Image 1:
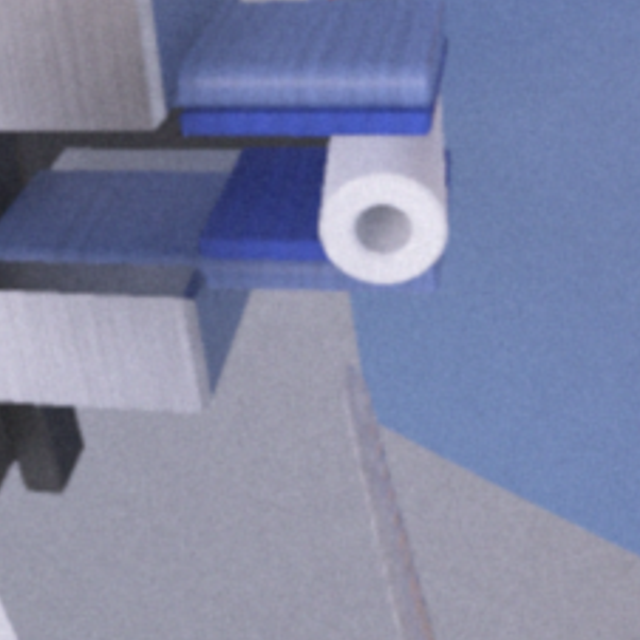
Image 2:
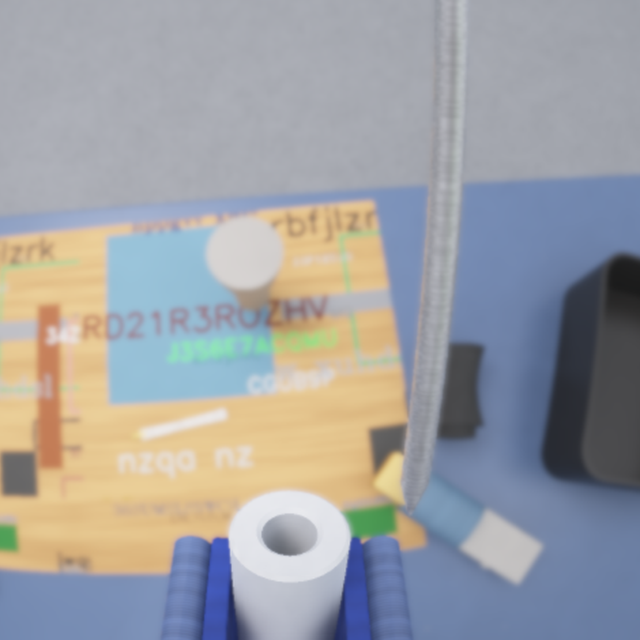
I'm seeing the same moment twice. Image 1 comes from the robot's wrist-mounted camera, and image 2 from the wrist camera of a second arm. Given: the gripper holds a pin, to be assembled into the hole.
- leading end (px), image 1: (348, 364)
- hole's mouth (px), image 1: (383, 232)
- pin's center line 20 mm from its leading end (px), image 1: (385, 515)
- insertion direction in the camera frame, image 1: [-0.08, -0.46, 0.88]
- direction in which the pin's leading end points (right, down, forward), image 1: [-0.25, -0.45, 0.86]
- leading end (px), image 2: (409, 515)
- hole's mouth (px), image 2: (289, 531)
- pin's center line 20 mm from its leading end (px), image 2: (437, 294)
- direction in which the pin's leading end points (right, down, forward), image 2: [-0.02, 0.98, 0.20]
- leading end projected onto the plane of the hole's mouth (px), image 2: (398, 558)
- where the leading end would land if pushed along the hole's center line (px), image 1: (351, 322)

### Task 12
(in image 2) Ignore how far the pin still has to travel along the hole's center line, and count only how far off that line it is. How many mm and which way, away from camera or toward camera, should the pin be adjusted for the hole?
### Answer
1.9 mm away from the camera.

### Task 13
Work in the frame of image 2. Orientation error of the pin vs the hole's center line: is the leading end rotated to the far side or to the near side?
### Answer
near side

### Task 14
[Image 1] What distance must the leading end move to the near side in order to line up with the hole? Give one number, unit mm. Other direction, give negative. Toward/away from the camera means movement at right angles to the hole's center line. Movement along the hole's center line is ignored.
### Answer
10.3

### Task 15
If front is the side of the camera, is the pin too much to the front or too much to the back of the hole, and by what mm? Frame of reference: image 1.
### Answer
Too much to the back, 10.3 mm.

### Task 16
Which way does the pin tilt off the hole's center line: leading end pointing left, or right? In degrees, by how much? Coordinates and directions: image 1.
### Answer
10 degrees left

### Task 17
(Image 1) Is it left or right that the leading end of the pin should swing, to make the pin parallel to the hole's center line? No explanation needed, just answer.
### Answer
right
